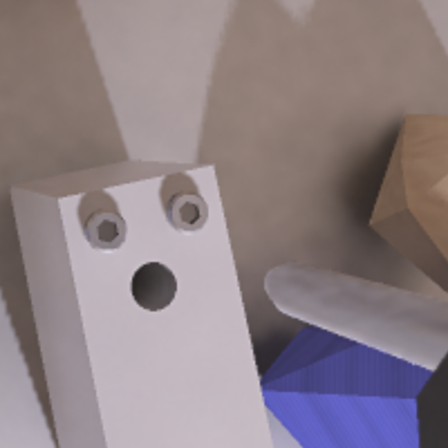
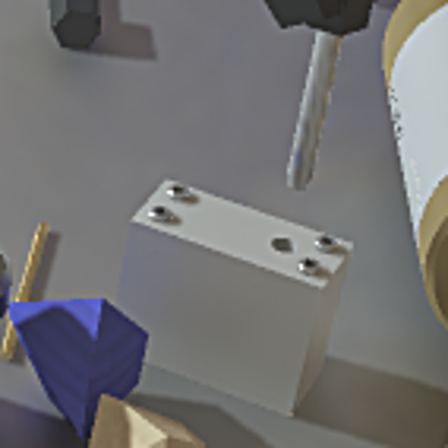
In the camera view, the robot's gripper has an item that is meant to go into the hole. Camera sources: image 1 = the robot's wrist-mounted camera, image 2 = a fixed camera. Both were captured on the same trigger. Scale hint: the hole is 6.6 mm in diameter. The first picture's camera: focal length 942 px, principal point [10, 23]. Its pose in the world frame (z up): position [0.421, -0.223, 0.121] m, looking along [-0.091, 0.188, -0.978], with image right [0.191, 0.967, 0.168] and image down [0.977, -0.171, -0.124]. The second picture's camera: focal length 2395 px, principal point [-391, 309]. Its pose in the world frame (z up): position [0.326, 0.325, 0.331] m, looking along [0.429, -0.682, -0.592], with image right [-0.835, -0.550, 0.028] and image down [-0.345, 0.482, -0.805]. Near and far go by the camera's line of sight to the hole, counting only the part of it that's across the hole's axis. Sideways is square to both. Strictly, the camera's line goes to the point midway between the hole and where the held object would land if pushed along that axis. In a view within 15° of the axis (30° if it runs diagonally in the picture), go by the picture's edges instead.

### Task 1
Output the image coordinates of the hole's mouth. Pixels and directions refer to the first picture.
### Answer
[153, 286]

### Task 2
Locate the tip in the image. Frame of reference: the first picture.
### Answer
[279, 283]

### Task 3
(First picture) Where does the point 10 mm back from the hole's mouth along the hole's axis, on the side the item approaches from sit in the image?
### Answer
[178, 298]

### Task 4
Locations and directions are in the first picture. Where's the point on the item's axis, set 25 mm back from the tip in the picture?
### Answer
[410, 325]

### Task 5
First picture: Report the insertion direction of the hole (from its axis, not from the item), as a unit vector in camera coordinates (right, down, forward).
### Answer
[-0.17, 0.12, 0.98]

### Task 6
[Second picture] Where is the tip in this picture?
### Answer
[297, 185]

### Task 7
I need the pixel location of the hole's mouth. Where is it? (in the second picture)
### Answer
[283, 245]

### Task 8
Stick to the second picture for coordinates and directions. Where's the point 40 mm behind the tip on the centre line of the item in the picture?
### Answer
[328, 41]

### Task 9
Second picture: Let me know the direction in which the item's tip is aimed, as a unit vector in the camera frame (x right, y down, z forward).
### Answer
[-0.01, 0.80, 0.60]

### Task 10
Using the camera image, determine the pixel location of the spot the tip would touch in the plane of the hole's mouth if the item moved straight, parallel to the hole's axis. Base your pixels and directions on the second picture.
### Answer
[279, 263]

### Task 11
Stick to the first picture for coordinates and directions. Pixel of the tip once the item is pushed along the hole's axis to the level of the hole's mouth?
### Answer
[206, 259]

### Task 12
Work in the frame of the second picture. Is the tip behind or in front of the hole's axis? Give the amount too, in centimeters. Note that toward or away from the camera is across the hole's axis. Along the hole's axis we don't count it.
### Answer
In front, 0.84 cm

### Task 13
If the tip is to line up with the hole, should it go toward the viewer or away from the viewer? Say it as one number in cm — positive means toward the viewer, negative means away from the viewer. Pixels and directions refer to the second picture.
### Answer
-0.84

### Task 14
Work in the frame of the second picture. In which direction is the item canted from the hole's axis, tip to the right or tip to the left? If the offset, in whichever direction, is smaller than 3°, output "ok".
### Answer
ok

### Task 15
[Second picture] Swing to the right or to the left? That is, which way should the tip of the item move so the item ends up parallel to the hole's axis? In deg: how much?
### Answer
Left, 1°

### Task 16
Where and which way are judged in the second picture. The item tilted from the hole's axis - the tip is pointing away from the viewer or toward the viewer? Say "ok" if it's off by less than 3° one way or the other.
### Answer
ok

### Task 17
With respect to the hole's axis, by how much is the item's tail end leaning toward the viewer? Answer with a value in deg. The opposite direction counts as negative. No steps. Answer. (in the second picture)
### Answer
1

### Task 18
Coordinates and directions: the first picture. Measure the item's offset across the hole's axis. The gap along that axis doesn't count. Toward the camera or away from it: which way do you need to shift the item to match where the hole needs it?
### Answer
Toward

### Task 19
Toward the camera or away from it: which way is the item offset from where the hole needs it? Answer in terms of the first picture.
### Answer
Away
